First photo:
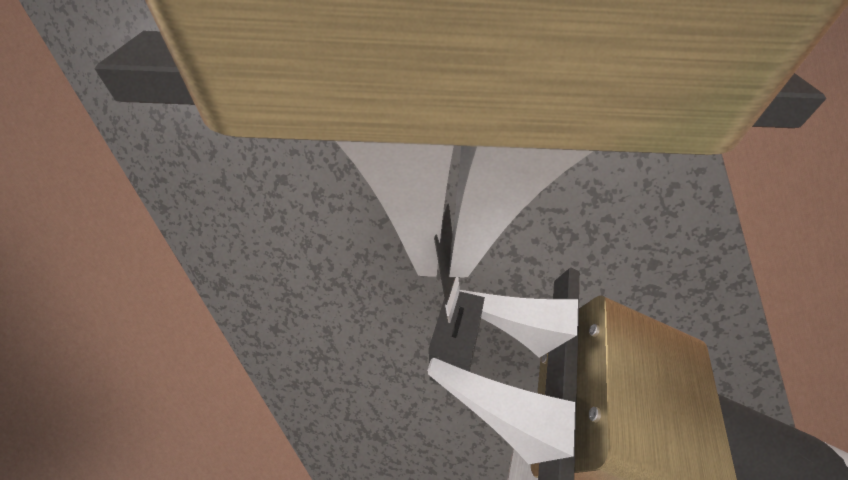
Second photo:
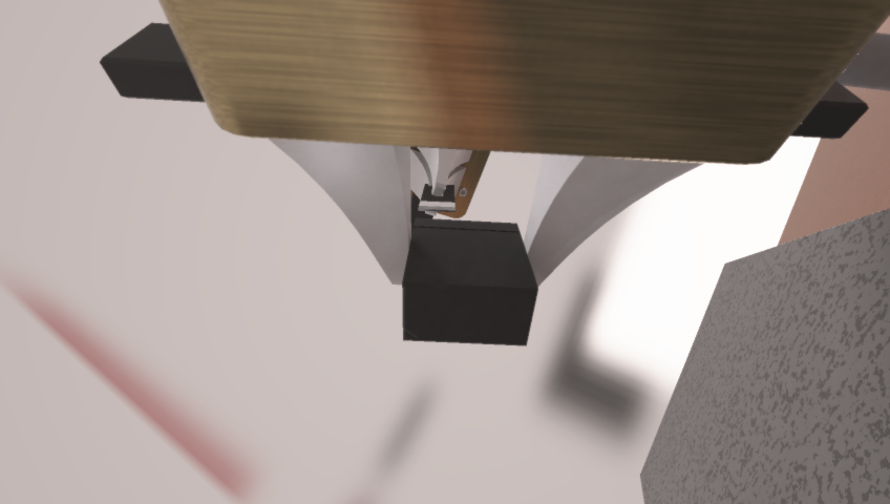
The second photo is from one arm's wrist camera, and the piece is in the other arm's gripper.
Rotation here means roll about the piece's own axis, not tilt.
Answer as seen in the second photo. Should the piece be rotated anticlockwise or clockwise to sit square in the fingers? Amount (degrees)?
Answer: 16° clockwise
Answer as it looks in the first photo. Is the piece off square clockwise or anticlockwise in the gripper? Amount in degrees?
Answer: 16° clockwise
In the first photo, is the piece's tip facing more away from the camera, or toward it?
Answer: away
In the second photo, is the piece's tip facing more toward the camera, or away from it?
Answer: toward
